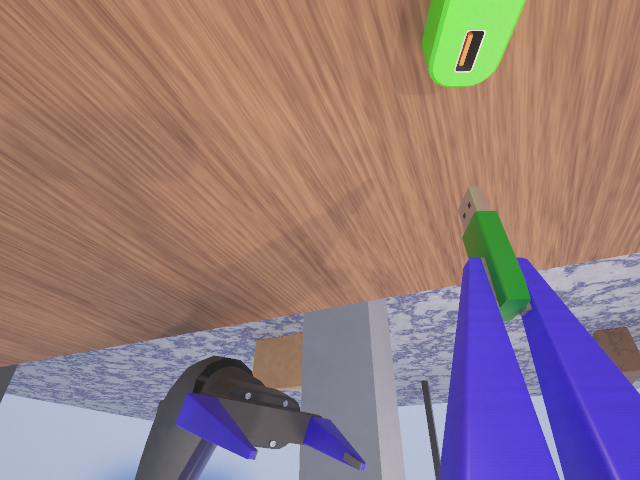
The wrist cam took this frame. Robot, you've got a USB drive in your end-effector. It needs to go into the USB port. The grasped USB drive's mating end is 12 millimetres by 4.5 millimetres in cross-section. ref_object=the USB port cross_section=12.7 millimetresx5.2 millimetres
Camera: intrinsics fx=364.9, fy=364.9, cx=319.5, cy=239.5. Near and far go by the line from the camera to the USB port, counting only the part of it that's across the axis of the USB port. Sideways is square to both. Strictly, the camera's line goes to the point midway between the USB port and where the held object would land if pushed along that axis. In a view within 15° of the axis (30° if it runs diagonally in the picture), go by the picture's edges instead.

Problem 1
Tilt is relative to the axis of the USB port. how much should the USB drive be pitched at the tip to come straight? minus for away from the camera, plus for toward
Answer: +2.7°

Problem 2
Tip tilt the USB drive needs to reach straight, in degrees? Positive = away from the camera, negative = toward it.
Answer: -2.7°

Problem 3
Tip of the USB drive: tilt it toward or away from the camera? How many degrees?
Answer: Toward, 2.7°

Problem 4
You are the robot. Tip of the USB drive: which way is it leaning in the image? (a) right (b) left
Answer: b

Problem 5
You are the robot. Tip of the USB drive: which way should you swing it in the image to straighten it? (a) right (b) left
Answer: a

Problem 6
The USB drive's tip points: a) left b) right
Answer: a

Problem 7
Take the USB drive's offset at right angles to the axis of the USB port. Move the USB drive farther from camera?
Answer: No

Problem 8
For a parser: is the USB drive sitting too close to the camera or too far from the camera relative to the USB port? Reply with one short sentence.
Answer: It is too far from the camera.

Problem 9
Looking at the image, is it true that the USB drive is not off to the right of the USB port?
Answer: Yes

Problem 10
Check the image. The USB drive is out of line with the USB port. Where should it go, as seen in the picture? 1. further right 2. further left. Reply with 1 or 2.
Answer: 1

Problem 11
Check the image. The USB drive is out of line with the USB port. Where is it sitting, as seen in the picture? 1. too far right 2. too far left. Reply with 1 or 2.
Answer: 2
